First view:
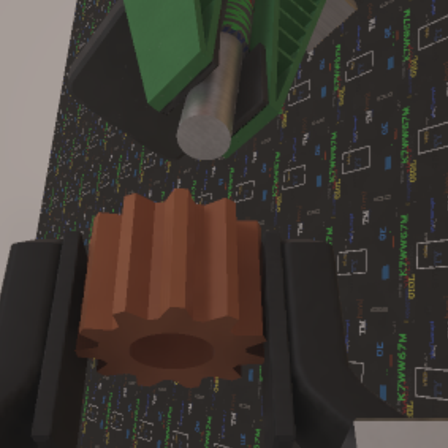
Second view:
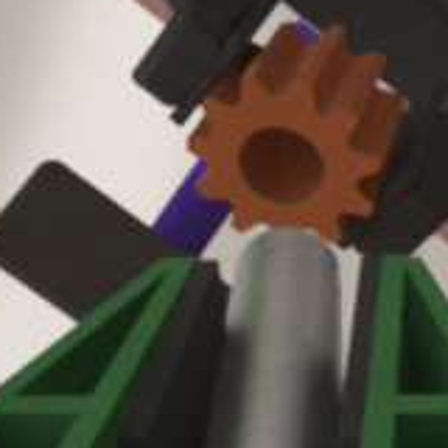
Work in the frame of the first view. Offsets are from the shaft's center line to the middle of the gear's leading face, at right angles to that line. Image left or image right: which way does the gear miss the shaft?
Image left
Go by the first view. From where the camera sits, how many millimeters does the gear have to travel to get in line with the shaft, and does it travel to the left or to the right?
0.9 mm, to the right
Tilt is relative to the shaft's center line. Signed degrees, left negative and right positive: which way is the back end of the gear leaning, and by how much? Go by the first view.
+8°
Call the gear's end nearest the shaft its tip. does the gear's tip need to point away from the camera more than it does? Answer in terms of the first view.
yes
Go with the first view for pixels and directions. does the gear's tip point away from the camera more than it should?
no
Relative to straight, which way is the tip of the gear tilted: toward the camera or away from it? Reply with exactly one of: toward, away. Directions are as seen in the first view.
toward
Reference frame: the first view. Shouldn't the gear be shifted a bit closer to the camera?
No
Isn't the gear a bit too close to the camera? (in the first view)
Yes
